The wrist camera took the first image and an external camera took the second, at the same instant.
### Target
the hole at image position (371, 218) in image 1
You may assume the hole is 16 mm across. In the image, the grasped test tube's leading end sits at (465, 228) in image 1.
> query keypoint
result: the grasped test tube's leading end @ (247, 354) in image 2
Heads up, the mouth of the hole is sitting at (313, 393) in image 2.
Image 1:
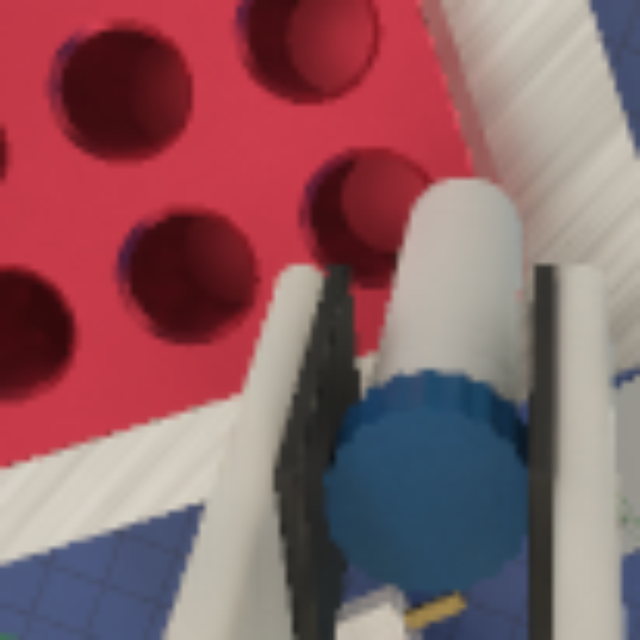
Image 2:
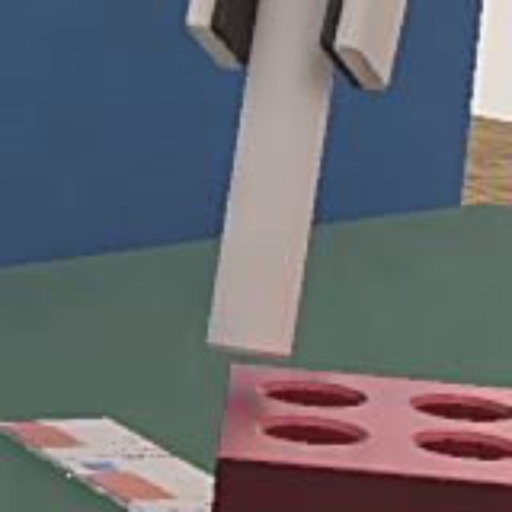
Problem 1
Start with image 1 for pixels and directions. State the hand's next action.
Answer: Swing the grasped test tube's rear end 13° up in the image, pivoting on its tip. Shift the grasped test tube 12.4 mm left and 0.9 mm up in the image. Then guide it straight in.
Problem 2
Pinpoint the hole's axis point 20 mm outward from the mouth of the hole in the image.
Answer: (350, 232)
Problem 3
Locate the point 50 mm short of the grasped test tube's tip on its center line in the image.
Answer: (443, 392)
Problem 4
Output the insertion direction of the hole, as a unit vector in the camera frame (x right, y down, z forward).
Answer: [-0.01, -0.15, 0.99]
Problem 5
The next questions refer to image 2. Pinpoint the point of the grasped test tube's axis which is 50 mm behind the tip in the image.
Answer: (293, 55)
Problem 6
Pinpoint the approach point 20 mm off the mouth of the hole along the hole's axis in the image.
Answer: (324, 275)
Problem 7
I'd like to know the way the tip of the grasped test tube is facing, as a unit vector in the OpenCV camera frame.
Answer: [-0.15, 0.98, 0.09]
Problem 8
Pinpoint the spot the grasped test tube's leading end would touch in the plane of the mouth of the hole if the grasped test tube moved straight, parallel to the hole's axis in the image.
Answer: (244, 380)
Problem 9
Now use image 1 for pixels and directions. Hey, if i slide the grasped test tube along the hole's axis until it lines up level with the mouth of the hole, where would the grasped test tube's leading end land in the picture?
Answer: (467, 225)
